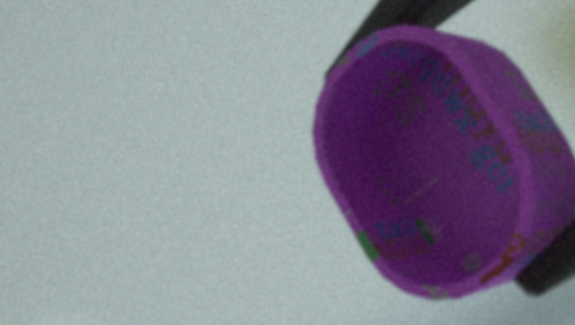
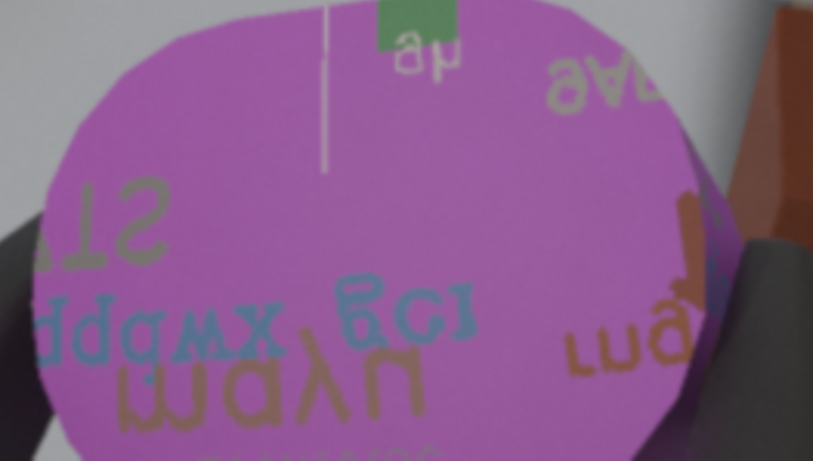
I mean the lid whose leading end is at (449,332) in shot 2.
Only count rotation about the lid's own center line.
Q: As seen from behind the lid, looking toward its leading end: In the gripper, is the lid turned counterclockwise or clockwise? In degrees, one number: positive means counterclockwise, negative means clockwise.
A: 13
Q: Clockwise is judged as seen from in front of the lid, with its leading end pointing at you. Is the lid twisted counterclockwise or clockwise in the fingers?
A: clockwise
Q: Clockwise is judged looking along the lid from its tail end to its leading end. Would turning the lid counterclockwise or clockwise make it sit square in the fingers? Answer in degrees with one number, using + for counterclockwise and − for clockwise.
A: -13
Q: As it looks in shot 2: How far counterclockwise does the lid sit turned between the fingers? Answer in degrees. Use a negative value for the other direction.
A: 13
